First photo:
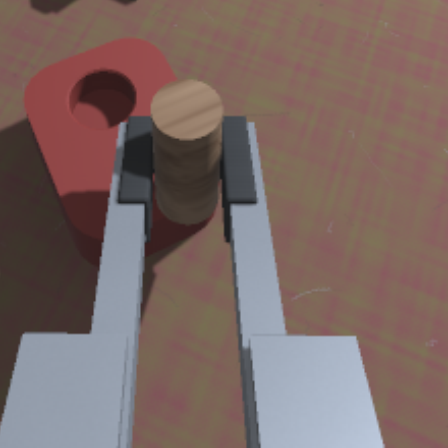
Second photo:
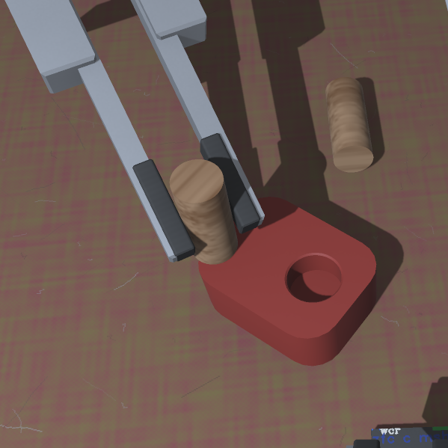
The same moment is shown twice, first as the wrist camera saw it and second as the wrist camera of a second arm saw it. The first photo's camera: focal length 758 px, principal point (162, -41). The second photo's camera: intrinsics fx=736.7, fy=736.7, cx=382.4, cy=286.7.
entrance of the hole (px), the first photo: (101, 98)
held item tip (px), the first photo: (187, 195)
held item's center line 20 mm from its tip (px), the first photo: (187, 153)
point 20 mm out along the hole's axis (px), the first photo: (96, 59)
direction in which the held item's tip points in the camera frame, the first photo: [0.03, 0.72, 0.69]
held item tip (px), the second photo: (214, 244)
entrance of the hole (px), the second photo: (314, 277)
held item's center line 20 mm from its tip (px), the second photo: (205, 213)
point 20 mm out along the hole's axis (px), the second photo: (309, 244)
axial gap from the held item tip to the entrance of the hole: 0.09 cm
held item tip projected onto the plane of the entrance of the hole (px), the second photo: (214, 245)
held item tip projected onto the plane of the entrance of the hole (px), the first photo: (187, 196)

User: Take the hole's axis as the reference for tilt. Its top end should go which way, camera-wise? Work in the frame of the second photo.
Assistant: Away from the camera.

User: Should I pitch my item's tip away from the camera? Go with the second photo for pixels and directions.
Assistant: No.

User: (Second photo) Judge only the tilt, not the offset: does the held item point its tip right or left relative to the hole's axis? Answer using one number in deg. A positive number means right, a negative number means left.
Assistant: -2.2

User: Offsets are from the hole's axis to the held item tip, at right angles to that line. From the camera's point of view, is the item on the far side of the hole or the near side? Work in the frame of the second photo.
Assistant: The far side

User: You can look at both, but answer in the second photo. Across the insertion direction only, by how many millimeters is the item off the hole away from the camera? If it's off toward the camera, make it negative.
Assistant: +22.8 mm

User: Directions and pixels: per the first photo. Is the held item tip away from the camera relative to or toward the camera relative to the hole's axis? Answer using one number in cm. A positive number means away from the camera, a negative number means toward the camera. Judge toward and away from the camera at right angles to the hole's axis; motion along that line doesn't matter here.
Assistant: -3.14

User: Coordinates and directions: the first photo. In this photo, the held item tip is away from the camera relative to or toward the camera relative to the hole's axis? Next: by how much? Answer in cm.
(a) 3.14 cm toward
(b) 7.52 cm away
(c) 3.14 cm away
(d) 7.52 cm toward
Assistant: a
